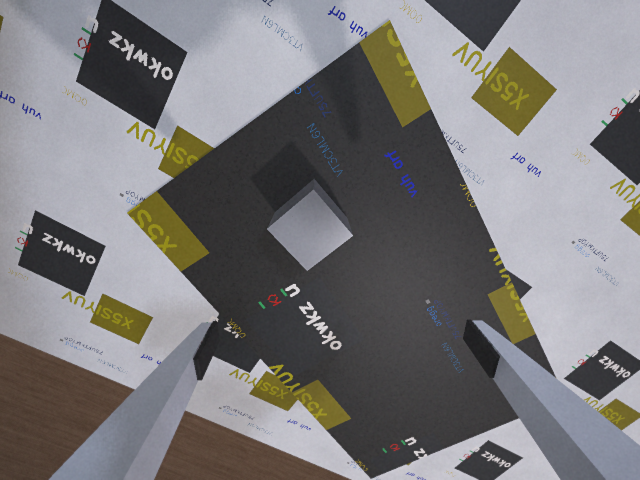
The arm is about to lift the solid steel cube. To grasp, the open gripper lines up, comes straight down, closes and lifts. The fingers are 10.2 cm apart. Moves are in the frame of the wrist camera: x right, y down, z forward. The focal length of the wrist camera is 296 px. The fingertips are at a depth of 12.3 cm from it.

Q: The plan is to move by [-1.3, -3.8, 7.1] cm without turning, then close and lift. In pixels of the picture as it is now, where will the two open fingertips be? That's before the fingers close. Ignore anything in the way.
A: [235, 239] and [391, 238]

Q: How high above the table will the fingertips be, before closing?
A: 2.8 cm

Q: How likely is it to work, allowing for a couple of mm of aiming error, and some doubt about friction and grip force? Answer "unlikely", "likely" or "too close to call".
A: unlikely

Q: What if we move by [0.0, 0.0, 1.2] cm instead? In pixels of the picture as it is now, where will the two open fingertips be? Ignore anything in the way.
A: [227, 322] and [451, 320]

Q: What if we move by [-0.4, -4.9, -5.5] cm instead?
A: [117, 187] and [560, 186]

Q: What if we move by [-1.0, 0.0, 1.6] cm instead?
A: [208, 319] and [426, 318]

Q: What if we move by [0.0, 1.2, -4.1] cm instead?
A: [168, 420] and [535, 417]
